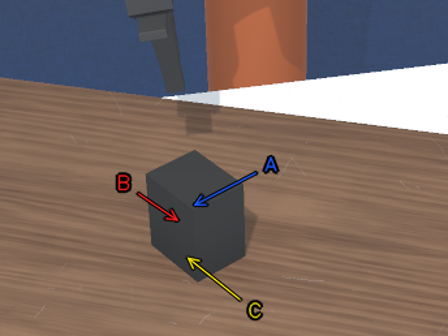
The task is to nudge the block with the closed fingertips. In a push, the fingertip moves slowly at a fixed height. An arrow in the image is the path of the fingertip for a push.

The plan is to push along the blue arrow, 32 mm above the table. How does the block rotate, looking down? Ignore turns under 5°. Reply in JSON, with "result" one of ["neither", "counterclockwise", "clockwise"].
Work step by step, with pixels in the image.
The push goes from [256, 172] to [194, 204].
In the image, it goes mostly left.
The center of mass is at [196, 215].
The push's line passes above the center of mass.
Pushing left, above the center of mass, turns it counterclockwise.
Answer: {"result": "counterclockwise"}
